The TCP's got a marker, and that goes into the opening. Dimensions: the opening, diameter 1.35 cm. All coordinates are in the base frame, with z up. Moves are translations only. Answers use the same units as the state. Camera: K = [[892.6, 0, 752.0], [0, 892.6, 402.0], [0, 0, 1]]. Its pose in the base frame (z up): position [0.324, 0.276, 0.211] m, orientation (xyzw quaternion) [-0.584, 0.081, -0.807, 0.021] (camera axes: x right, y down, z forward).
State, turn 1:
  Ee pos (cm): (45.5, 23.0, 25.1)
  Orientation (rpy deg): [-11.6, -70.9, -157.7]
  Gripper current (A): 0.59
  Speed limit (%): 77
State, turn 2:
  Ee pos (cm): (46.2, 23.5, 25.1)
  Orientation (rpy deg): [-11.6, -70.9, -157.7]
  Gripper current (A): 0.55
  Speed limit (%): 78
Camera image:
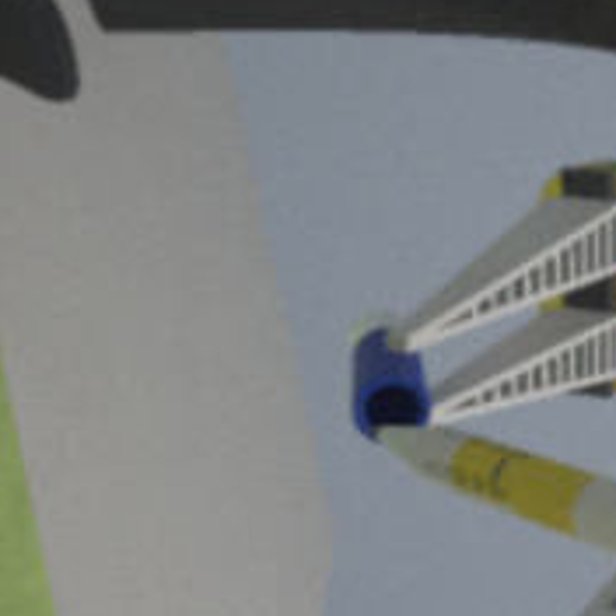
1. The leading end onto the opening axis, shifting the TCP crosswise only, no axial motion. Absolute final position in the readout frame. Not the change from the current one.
(46.3, 23.4, 25.6)
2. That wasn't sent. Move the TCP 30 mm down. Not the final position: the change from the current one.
(0.0, 0.0, -3.0)
